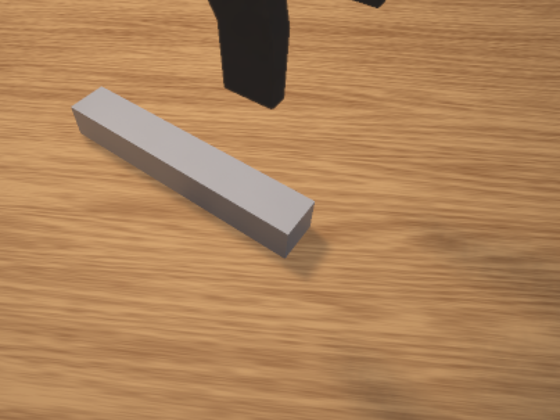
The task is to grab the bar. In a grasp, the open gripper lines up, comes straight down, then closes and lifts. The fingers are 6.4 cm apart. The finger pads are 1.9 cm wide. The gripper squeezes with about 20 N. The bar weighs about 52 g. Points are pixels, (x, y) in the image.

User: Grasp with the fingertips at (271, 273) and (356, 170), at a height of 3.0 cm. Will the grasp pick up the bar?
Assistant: No
